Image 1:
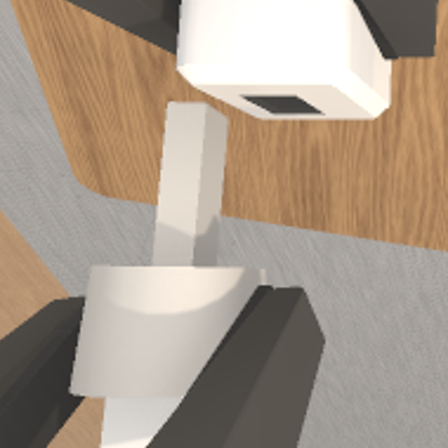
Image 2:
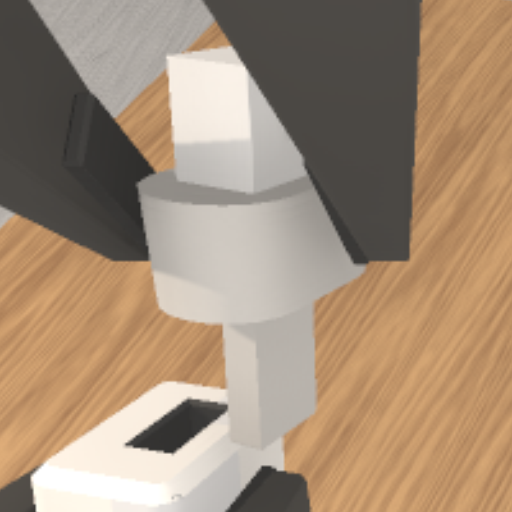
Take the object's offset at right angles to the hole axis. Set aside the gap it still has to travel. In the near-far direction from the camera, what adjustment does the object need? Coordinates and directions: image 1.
Move it nearer the camera.

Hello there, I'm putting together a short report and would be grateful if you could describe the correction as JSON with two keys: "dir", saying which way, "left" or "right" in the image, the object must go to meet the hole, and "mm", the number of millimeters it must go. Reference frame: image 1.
{"dir": "right", "mm": 10.5}

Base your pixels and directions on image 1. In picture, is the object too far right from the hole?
No

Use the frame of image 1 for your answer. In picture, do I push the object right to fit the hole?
Yes
